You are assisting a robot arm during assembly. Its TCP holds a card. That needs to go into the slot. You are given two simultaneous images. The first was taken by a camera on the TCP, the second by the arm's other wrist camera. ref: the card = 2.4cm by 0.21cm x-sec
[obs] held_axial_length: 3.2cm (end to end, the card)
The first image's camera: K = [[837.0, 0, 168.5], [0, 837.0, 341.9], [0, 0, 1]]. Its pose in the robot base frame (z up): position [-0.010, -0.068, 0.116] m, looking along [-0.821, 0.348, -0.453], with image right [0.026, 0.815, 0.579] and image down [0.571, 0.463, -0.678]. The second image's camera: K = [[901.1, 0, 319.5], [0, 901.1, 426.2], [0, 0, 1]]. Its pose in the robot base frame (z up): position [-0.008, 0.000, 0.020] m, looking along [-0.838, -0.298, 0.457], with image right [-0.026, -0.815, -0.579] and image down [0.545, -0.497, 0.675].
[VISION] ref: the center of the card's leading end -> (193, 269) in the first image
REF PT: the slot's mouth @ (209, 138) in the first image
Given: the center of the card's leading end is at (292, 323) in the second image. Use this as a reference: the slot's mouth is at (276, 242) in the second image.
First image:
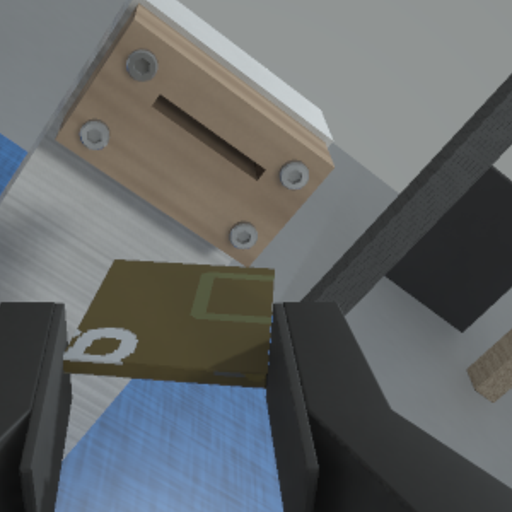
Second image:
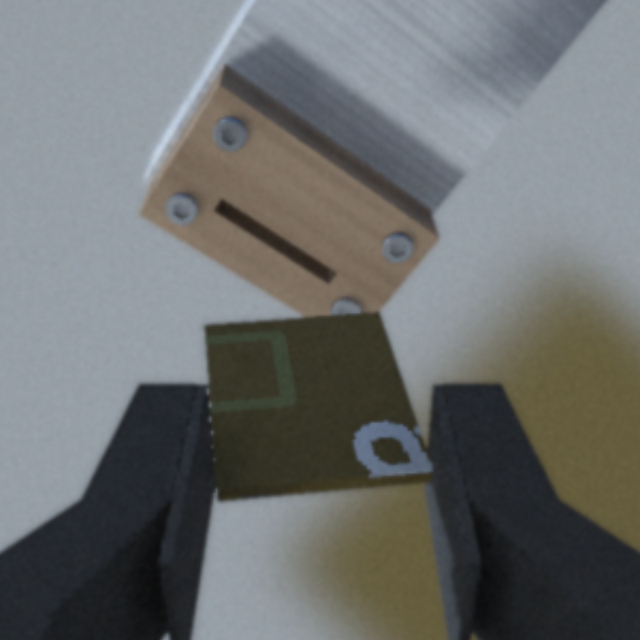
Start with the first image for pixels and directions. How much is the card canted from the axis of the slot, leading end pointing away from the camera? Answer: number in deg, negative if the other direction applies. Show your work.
If it were straight, the card would be seen about 28° from end-on
It's seen about 23° from end-on
Its rear end leans 28 - 23 = 5° toward the camera, so its leading end points away from the camera
=> 5
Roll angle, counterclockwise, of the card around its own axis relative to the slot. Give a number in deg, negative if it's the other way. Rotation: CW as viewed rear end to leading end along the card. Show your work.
Across its leading end, its midline runs from (114, 265) to (274, 274)
Matched to the slot, that would run from (128, 222) to (256, 316)
So it's rolled about 35° counterclockwise
=> 35
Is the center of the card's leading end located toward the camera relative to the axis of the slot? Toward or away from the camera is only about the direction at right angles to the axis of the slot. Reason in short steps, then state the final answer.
The first image: leading end at (193, 269), slot at (209, 138)
The second image: leading end at (292, 323), slot at (276, 242)
Let g be the gap along the axis, d the offset away from the first image's camera, and s the offset to the right in the first image
s ≈ -3.2 mm
In the first image it looks 18.9 mm out along the axis: 0.33 g + 0.94 d + 0.03 s = 18.9
In the second image it looks 10.7 mm out along the axis: 0.4 g - 0.91 d + 0.1 s = 10.7
Solving: g = 40.9 mm, d = 5.9 mm
=> No
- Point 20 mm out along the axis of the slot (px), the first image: (211, 179)
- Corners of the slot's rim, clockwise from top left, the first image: (160, 93), (266, 169), (257, 181), (151, 106)
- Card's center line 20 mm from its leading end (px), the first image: (176, 328)
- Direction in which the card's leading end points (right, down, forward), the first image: [0.14, -0.45, 0.88]
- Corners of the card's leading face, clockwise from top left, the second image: (203, 323), (379, 310), (378, 323), (204, 336)
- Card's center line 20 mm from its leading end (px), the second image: (312, 417)
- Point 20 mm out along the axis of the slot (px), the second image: (275, 294)
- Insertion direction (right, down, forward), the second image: [-0.02, -0.57, 0.82]
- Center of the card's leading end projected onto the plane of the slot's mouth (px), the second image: (292, 209)
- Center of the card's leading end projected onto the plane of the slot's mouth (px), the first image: (193, 169)
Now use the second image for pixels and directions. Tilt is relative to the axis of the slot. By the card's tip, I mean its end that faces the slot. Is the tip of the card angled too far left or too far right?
Too far left
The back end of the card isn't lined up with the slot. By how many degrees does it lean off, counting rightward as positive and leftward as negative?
+7°
